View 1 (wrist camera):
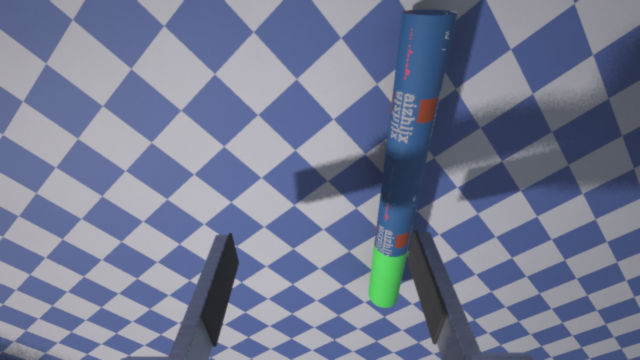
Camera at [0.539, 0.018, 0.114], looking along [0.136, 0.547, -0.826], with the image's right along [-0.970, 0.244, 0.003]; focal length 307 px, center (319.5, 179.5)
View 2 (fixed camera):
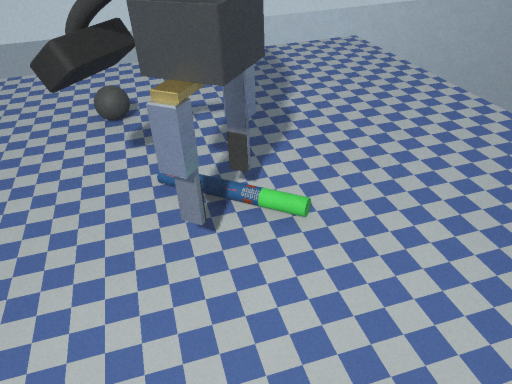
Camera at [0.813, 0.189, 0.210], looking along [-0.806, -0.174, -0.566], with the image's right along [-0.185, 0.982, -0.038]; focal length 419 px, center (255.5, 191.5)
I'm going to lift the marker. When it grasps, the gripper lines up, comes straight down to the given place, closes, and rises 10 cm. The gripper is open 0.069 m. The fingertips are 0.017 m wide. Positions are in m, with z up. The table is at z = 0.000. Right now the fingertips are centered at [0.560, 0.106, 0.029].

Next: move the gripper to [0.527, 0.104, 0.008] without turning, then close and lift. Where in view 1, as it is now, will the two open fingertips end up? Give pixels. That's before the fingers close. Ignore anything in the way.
[315, 197] and [475, 195]

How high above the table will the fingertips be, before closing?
0.008 m

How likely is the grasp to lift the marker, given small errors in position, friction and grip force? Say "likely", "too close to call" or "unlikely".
likely
